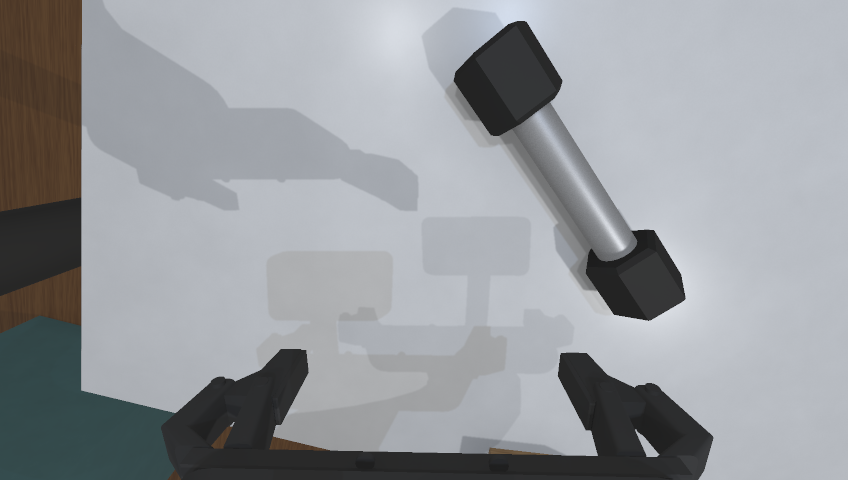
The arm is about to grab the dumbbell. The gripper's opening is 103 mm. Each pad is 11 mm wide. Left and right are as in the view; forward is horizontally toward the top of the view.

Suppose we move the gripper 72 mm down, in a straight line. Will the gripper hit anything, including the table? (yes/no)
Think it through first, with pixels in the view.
Path of the gripper's tip: [432, 362] to [432, 289]
Height above the table: 108 mm to 35 mm
Nothing is in the way.
Answer: no

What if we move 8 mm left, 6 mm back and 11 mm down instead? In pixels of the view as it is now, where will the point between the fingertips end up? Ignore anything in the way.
[414, 359]

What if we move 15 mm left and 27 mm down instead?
[401, 328]
